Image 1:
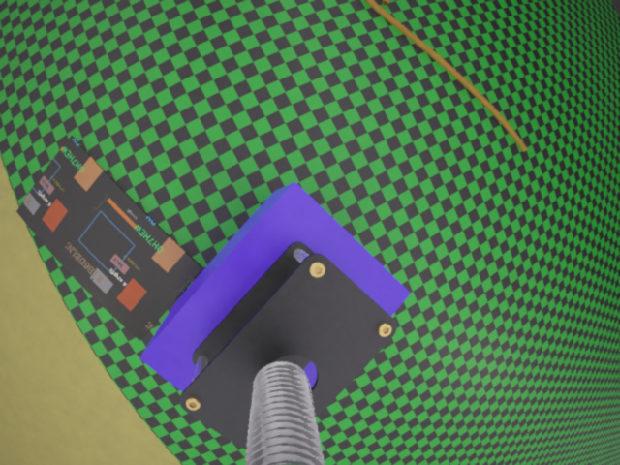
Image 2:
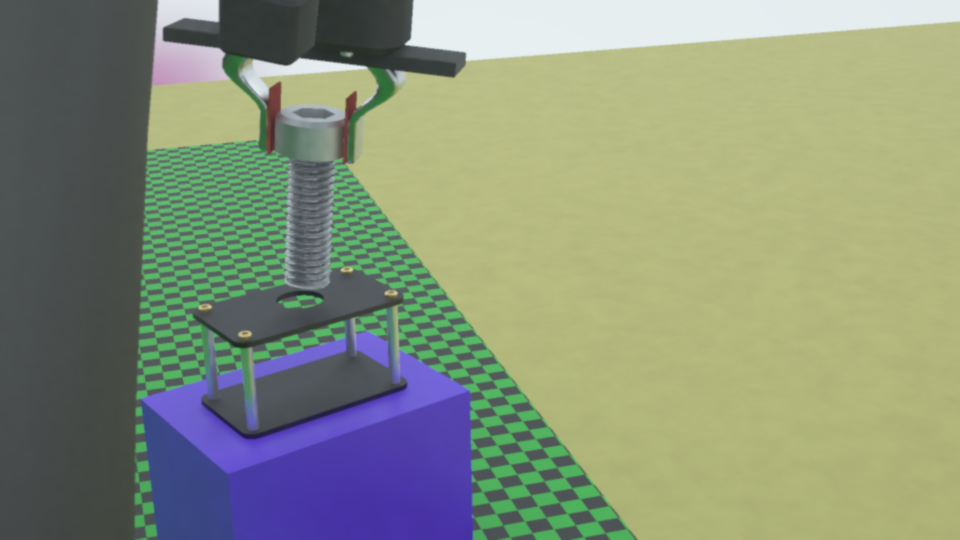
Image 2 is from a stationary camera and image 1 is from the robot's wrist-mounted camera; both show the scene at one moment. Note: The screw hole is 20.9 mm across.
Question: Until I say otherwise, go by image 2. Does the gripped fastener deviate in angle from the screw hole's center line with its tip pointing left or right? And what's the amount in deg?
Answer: left, 6 deg
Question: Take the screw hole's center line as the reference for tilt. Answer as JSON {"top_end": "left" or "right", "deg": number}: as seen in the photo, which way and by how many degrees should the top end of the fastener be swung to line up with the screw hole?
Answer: {"top_end": "left", "deg": 6}
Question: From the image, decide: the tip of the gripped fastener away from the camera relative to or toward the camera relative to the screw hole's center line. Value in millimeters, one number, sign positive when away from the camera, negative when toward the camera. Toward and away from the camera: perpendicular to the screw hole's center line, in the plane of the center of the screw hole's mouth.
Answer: -5
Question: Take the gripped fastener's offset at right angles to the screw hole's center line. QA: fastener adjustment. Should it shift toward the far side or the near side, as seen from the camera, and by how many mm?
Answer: Far side, 5 mm
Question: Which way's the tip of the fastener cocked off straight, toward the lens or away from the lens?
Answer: Away
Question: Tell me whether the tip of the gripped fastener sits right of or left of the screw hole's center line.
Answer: right
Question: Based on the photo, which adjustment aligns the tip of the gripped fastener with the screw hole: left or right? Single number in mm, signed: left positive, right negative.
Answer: 4
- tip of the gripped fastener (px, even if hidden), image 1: [281, 384]
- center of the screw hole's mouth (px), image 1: [291, 379]
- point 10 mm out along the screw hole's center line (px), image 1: [295, 391]
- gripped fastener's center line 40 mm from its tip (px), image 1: [284, 457]
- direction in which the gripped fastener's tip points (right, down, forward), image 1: [-0.08, -0.08, 0.99]
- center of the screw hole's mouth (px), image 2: [299, 299]
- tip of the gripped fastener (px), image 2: [307, 282]
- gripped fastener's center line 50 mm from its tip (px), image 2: [311, 171]
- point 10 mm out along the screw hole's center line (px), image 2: [298, 277]
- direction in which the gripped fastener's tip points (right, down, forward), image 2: [-0.08, 0.93, 0.37]
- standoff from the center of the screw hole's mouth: 9 mm
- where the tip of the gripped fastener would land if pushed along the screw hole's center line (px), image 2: [308, 302]
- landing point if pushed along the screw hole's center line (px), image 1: [278, 372]
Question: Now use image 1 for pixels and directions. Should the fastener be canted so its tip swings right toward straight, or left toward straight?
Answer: Left
